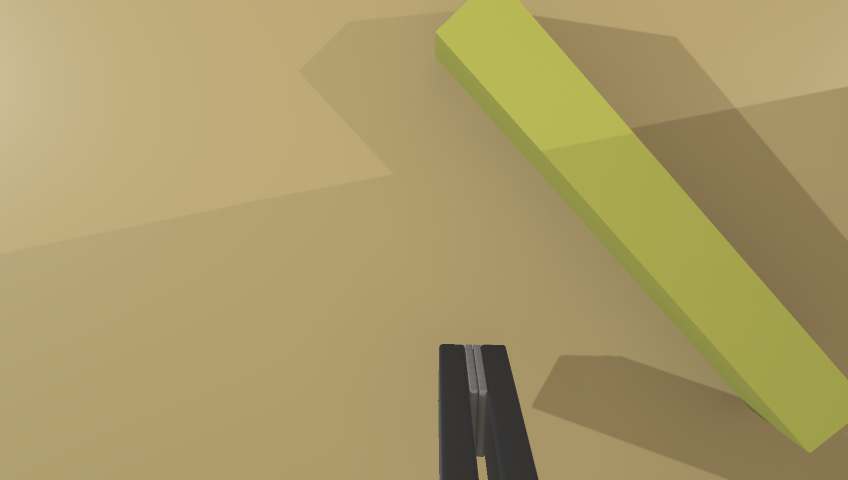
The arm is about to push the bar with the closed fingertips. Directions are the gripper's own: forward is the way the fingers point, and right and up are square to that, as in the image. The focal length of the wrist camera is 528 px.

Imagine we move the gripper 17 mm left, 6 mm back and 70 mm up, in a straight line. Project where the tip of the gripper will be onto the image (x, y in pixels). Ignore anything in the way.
[395, 74]

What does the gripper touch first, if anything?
Nothing

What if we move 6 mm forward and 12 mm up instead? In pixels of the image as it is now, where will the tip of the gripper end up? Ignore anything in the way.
[471, 318]

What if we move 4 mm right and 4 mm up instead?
[488, 360]

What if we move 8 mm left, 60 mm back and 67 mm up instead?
[449, 122]

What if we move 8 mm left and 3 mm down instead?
[437, 384]

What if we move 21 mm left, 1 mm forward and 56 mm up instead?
[378, 138]
